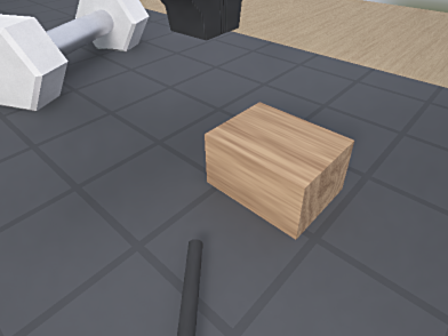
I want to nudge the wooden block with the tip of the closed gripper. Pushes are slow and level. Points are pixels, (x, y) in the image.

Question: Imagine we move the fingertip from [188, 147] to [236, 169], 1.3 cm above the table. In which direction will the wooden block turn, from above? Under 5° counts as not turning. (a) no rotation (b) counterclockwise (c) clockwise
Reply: b

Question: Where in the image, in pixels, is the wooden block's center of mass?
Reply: [275, 162]
